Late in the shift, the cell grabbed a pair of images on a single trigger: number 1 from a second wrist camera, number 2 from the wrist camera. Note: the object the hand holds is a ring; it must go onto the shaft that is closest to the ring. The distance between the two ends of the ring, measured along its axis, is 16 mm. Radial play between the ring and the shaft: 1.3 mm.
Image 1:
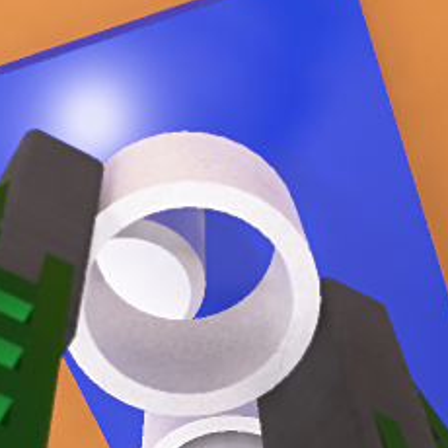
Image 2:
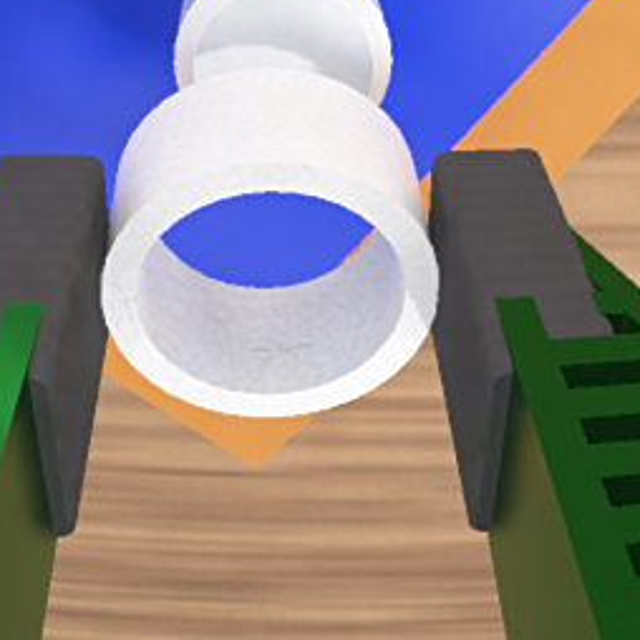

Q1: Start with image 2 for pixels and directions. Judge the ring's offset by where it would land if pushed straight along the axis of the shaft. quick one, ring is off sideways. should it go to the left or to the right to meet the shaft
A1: to the right

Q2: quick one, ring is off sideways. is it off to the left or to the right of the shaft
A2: to the left
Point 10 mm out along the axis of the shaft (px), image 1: [121, 339]
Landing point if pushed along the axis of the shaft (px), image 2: [266, 186]
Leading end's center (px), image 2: [266, 196]

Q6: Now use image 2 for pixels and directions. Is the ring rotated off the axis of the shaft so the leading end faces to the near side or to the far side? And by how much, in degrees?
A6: 7° to the near side
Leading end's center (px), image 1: [184, 238]
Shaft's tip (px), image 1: [127, 292]
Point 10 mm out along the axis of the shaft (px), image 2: [285, 112]
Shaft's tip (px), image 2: [283, 70]
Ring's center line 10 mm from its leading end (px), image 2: [268, 257]
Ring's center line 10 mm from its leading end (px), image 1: [187, 276]

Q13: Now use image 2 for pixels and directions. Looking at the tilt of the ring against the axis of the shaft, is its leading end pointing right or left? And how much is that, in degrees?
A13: 1° left

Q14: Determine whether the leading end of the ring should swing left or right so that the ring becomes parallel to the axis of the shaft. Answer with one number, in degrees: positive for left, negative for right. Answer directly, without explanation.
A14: -1
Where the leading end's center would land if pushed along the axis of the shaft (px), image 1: [185, 229]

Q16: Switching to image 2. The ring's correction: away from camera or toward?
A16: Toward the camera.

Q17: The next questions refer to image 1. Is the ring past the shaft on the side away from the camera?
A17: No

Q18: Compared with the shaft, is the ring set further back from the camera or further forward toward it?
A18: Further forward
